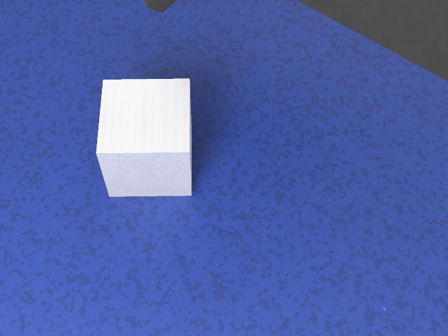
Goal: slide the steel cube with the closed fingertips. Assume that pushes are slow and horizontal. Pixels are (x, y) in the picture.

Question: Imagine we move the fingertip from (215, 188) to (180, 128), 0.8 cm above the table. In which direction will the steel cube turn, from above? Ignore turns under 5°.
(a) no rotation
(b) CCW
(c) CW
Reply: b
